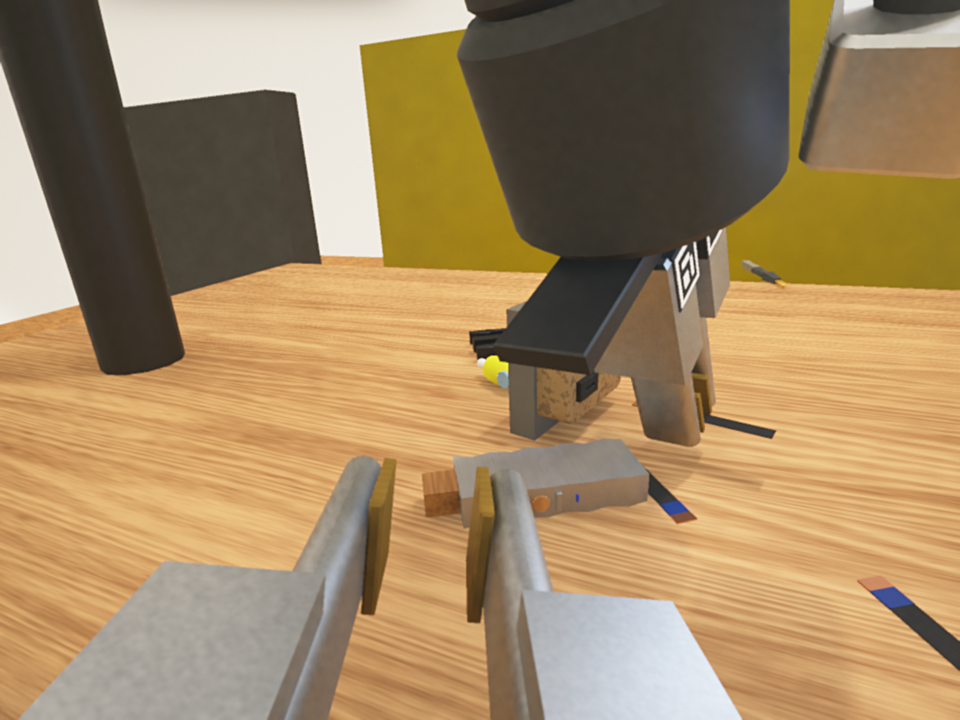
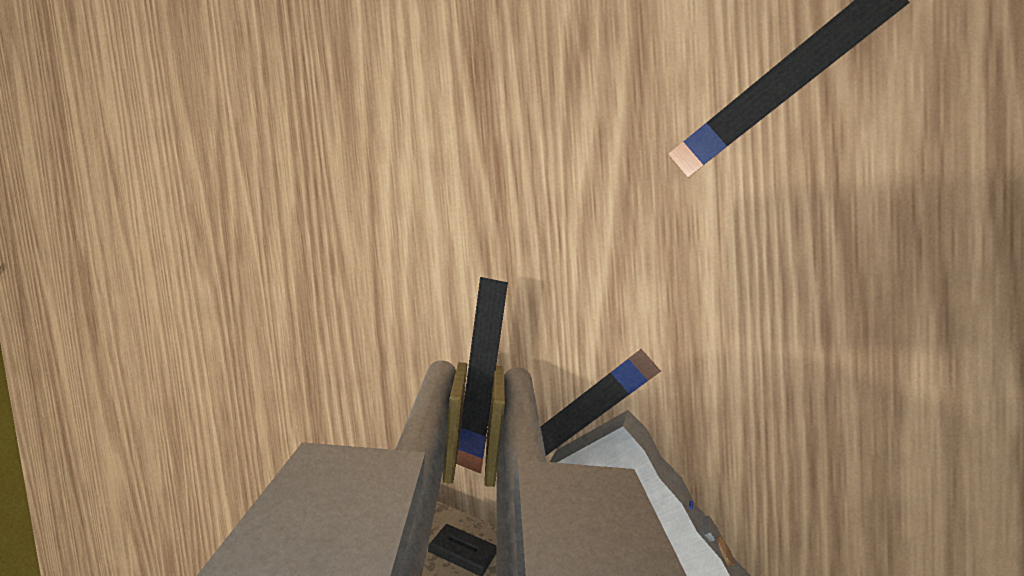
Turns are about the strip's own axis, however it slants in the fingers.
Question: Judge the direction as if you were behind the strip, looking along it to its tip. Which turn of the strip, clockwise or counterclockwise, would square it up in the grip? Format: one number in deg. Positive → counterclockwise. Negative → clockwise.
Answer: 25.4
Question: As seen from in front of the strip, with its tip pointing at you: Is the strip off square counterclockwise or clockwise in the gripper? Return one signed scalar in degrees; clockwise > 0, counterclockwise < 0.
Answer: -25.4
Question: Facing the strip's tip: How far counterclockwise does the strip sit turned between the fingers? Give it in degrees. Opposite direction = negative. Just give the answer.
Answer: 25.4
